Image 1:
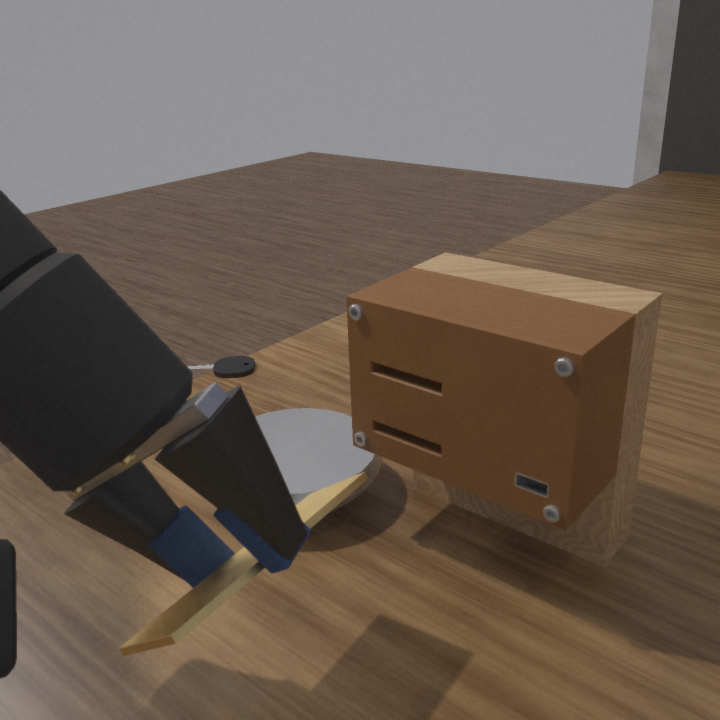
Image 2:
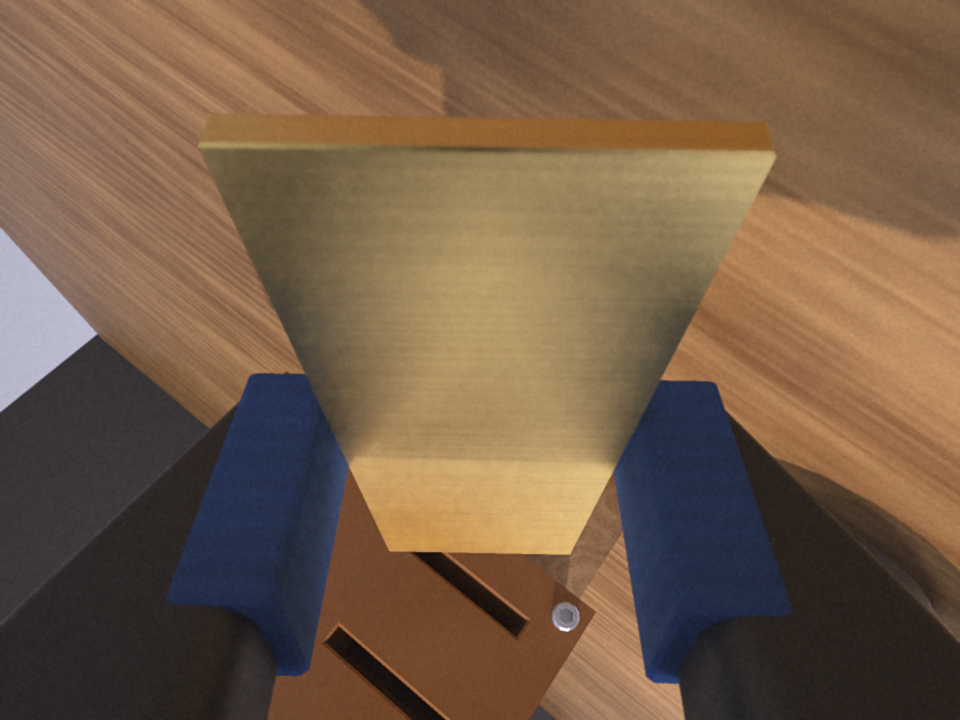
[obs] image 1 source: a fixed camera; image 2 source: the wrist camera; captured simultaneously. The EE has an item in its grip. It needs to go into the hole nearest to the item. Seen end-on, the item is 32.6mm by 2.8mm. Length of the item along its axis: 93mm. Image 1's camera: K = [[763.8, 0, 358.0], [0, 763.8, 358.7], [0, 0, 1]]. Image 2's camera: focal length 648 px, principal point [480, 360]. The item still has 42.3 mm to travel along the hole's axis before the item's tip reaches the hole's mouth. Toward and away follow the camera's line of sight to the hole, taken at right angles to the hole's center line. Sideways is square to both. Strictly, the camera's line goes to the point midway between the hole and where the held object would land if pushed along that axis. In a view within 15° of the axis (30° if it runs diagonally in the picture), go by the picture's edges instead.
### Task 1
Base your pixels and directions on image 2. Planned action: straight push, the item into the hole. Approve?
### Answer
Not yet. Swing the item's rear end 4° right and 3° toward the bottom of the picture, pivoting on its tip. Twist it 36° clockwise, as seen from its rear end. Then slide it straight in.
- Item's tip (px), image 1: [338, 486]
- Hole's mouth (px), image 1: [405, 438]
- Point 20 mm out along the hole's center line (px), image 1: [375, 459]
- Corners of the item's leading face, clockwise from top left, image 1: [310, 493], [365, 471], [369, 478], [313, 499]
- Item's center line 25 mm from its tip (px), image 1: [296, 520]
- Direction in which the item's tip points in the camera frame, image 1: [0.56, -0.36, 0.74]
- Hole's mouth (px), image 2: [464, 582]
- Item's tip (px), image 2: [479, 545]
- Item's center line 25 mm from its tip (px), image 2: [480, 502]
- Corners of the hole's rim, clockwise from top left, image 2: [415, 530], [527, 620], [516, 637], [403, 544]
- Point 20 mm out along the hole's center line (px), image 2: [469, 568]
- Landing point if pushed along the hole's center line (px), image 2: [466, 579]
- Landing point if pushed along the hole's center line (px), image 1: [405, 439]
